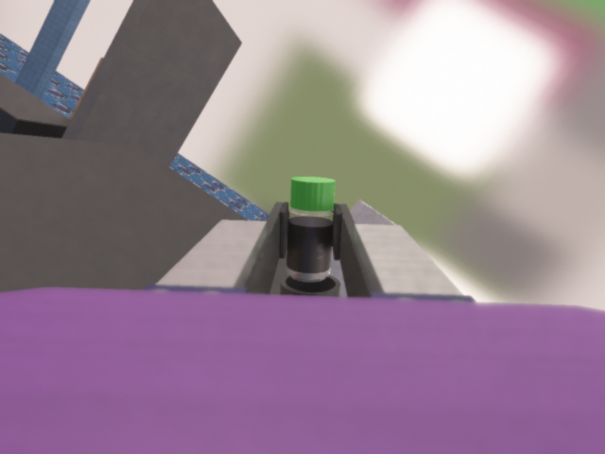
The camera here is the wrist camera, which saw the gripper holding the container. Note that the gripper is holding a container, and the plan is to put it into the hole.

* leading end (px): [307, 275]
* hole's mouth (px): [310, 282]
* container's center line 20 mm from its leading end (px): [310, 233]
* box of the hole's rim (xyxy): [285, 272, 335, 292]
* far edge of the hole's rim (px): [310, 273]
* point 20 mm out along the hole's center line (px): [312, 241]
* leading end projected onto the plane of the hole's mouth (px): [307, 285]

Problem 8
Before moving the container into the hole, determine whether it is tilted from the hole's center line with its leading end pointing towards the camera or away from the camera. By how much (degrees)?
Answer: 0 degrees

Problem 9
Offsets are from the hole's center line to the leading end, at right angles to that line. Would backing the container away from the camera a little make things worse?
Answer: No

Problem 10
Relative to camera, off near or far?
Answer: Near
